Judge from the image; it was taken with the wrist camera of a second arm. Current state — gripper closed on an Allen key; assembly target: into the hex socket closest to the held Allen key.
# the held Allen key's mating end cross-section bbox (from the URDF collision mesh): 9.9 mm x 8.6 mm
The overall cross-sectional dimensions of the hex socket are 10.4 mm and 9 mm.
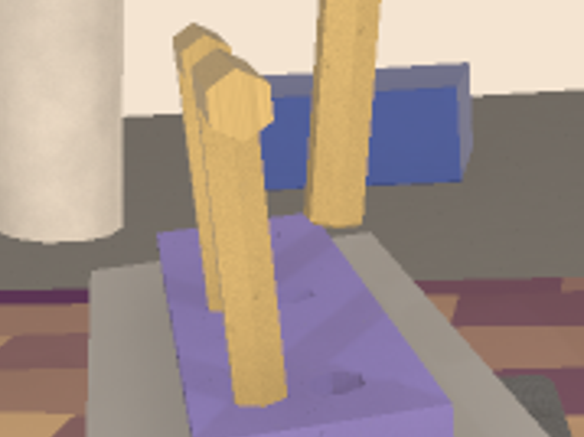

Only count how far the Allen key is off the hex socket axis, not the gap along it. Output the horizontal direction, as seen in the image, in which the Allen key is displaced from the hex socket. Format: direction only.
right
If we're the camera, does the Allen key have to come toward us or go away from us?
toward us
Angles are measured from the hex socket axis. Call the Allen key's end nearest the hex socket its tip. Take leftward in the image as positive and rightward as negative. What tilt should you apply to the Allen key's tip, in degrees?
-9.3°
